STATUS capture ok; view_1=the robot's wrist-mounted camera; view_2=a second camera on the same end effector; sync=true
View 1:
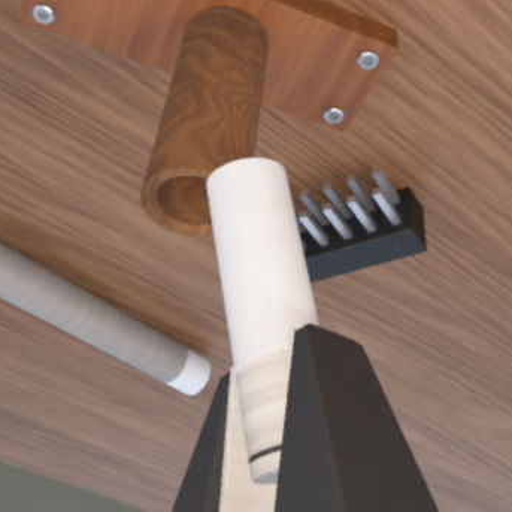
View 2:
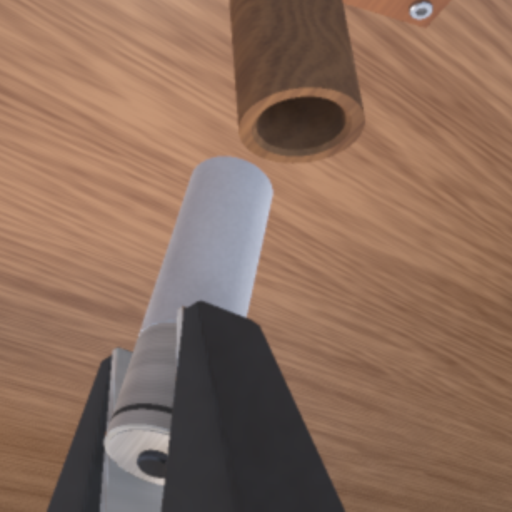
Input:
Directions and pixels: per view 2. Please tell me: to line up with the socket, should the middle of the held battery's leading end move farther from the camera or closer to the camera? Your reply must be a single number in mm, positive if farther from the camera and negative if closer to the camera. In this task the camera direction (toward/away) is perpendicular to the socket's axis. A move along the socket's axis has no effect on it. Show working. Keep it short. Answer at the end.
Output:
View 2: tip at (231, 186), socket at (301, 127)
View 1: tip at (246, 178), socket at (193, 204)
Let g be the gap along the axis, d the offset away from view 2's camera, and s the offset to the right in view 2
s ≈ -12.6 mm
In view 2 it looks 8.4 mm out along the axis: 0.81 g + 0.59 d + 0.03 s = 8.4
In view 1 it looks -6.4 mm out along the axis: 0.77 g - 0.6 d + 0.22 s = -6.4
Solving: g = 3.3 mm, d = 10.3 mm
=> -10.3
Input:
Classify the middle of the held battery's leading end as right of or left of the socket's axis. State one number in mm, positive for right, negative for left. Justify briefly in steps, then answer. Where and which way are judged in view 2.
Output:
Tip at (231, 186), socket at (301, 127)
Gap along the axis ≈ 3.4 mm
Pushed straight in, it lands at (230, 169)
Its miss has a component of 74.5 px left
Scale that way ≈ 5.93 px/mm
Offset = 74.5 / 5.93 = 12.6 mm
=> -12.6
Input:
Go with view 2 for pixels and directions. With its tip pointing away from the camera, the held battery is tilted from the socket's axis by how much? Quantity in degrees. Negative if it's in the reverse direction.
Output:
+15
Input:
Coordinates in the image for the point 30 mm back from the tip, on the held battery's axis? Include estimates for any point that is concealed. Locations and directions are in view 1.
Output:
(276, 339)
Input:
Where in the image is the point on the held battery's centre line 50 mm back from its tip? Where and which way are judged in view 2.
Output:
(157, 459)
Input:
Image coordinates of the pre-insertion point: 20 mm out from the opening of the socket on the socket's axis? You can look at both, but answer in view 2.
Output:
(315, 236)
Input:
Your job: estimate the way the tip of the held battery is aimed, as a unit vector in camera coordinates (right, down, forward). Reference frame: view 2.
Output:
[0.22, -0.62, 0.76]
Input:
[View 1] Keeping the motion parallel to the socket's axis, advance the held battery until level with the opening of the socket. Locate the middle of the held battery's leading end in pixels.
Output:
(248, 164)
